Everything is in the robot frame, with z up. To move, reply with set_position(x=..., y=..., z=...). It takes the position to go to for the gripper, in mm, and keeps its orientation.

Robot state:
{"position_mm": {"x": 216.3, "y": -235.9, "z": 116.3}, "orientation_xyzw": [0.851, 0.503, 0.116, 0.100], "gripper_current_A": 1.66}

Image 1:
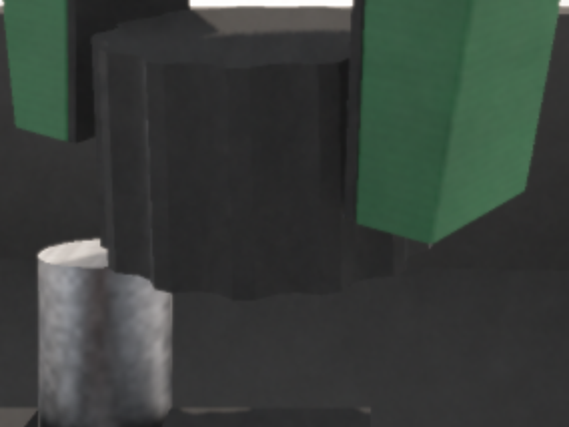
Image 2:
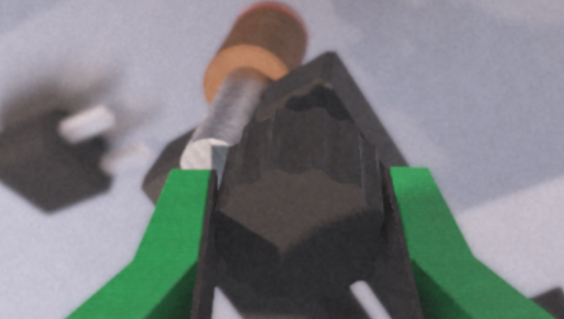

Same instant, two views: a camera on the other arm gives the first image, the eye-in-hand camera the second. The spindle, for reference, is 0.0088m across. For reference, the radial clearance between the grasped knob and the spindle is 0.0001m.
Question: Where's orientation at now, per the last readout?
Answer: [0.851, 0.503, 0.116, 0.100]

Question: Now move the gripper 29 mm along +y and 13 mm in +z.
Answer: set_position(x=216.3, y=-206.9, z=129.3)
